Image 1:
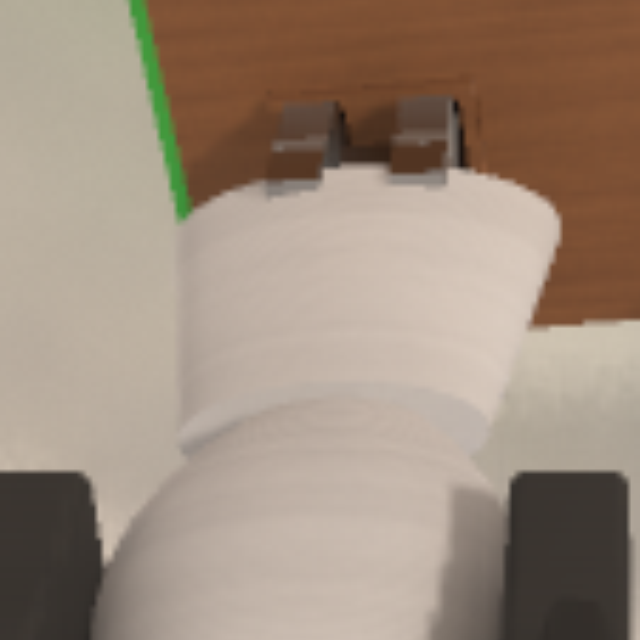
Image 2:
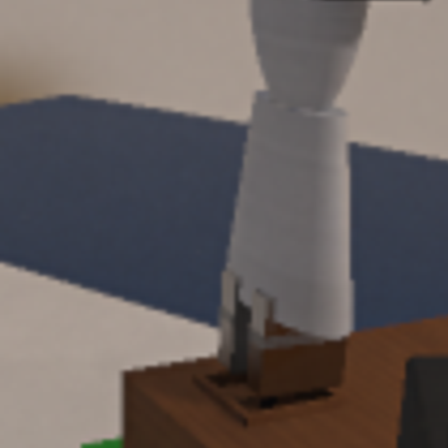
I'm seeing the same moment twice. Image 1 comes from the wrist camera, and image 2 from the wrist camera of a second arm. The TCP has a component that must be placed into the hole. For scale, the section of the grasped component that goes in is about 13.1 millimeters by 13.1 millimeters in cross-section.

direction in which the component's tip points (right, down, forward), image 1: [0.00, -0.53, 0.85]
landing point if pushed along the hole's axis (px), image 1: (379, 164)
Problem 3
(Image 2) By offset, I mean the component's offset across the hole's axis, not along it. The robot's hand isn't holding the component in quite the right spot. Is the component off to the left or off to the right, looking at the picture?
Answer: It's off to the right.
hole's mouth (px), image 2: (269, 385)
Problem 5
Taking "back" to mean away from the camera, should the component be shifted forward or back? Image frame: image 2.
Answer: forward
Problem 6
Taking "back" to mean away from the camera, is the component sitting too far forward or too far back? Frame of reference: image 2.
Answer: too far back
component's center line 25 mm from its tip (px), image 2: (292, 202)
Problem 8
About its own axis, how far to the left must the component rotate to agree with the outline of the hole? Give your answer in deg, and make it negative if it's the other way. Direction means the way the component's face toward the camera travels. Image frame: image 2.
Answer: -2
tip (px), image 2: (279, 375)
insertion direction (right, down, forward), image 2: [-0.03, 0.94, 0.34]
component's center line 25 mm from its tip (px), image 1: (351, 329)
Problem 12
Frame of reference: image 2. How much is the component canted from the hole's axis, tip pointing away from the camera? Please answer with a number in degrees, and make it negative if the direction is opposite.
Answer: 0
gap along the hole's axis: 1.2 mm
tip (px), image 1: (378, 171)
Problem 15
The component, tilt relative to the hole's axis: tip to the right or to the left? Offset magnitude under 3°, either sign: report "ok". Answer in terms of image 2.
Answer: ok
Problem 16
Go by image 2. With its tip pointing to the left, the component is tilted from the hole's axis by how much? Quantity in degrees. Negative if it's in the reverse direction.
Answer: 1
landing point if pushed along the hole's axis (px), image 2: (278, 383)
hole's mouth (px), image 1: (385, 183)
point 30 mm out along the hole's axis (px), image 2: (279, 176)
